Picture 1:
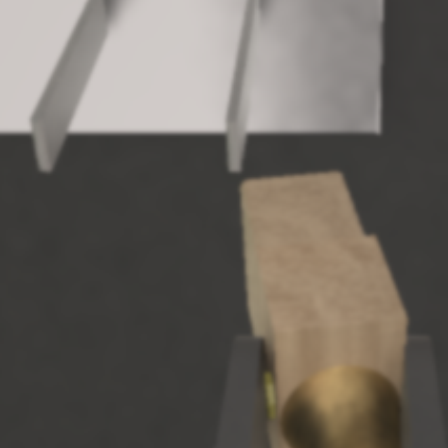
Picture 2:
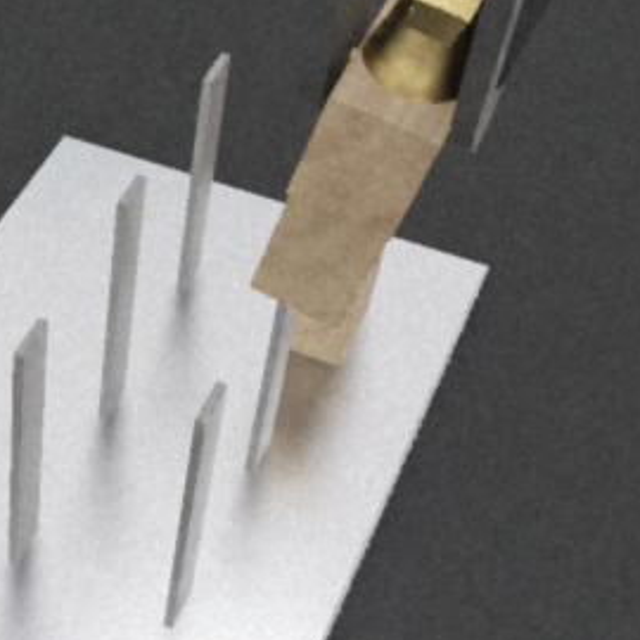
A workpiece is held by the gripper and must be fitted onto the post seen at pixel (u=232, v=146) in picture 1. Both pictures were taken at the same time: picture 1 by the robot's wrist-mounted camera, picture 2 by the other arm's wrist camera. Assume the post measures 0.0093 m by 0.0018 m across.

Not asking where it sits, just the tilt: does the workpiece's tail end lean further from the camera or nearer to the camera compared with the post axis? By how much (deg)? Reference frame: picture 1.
Nearer, 2°
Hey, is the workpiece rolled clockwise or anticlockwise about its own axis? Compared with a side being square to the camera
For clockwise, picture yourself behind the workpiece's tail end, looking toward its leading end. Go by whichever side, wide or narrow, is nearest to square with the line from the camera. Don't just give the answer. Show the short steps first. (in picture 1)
Across its leading end, its midline runs from (244, 248) to (342, 238)
Square to the camera, that would run from (246, 256) to (341, 230)
So it's rolled about 11° clockwise
Answer: Clockwise
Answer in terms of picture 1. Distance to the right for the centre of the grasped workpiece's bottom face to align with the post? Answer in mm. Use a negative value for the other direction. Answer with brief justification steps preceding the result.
Leading end at (293, 243), post at (232, 146)
Gap along the axis ≈ 30.4 mm
Pushed straight on, it lands at (300, 132)
Its miss has a component of 65.6 px to the right
Scale that way ≈ 6.47 px/mm
Offset = 65.6 / 6.47 = 10.1 mm
Answer: -10.1
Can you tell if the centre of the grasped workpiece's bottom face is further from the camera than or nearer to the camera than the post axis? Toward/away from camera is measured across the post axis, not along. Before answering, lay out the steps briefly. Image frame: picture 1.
Picture 1: leading end at (293, 243), post at (232, 146)
Picture 2: leading end at (317, 262), post at (211, 400)
Let g be the gap along the axis, d the offset away from picture 1's camera, and s the offset to the right in picture 1
s ≈ 10.1 mm
In picture 1 it looks 11.0 mm out along the axis: 0.49 g + 0.87 d - 0.05 s = 11.0
In picture 2 it looks 20.5 mm out along the axis: 0.68 g - 0.67 d - 0.28 s = 20.5
Solving: g = 30.4 mm, d = -3.9 mm
Answer: Nearer
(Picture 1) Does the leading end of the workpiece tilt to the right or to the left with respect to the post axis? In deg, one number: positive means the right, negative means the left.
-10
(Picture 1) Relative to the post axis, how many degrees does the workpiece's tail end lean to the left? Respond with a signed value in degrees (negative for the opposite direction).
-10
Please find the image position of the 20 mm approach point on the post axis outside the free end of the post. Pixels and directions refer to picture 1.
(221, 216)
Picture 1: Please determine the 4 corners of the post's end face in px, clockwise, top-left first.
(226, 121), (235, 121), (239, 172), (229, 172)
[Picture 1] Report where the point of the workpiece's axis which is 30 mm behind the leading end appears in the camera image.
(333, 390)
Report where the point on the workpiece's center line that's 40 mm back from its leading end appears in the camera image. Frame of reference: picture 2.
(435, 25)
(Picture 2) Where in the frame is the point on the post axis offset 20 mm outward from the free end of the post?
(227, 304)
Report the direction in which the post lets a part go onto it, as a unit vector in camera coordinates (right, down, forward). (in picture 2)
[0.02, 0.67, 0.74]
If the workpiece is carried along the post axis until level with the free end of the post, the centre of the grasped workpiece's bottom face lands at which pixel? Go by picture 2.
(284, 413)
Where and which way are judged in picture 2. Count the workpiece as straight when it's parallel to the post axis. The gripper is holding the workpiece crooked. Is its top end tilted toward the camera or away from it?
toward
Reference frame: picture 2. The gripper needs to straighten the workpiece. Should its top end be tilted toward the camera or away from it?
away
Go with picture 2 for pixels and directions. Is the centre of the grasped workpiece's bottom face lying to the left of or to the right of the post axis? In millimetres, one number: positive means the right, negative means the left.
10.9
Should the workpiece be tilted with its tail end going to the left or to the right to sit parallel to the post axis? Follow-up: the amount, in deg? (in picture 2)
Left, 10°
